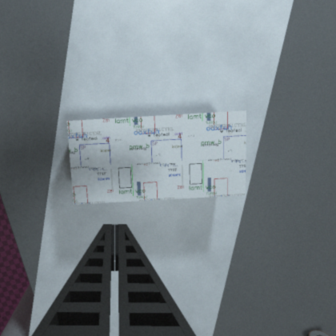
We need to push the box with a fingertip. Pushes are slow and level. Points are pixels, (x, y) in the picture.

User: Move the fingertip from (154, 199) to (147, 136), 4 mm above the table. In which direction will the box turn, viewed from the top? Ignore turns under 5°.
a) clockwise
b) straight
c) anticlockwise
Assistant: b
